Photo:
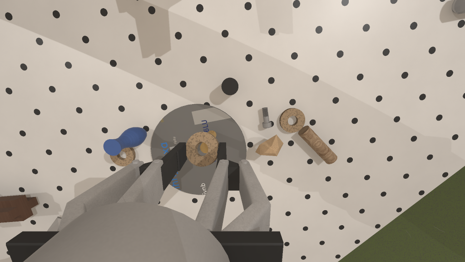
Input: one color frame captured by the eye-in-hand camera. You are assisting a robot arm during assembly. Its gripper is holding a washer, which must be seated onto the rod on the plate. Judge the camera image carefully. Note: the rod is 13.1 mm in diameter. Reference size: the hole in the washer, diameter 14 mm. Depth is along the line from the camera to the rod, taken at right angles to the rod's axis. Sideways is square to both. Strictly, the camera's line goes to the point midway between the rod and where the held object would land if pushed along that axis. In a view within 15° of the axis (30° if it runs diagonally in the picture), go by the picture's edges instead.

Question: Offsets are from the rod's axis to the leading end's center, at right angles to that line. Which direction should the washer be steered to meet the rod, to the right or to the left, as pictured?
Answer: It should be steered to the right.
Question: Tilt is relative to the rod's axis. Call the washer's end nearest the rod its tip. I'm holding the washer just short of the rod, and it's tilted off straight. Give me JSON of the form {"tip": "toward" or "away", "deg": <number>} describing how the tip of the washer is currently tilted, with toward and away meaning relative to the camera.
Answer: {"tip": "away", "deg": 12}
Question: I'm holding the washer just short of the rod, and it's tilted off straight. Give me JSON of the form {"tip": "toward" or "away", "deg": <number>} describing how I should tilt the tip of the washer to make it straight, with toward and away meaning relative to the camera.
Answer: {"tip": "toward", "deg": 12}
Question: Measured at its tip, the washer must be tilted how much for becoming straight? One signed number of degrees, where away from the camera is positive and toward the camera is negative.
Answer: -12°
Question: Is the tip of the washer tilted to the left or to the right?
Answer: The tip is tilted to the right.
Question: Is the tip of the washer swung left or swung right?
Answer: It's swung right.
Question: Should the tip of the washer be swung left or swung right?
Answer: It should be swung left.
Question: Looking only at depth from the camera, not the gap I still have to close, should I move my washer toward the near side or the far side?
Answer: Toward the far side.
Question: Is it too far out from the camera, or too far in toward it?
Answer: Too far in toward the camera, 3.0 mm.
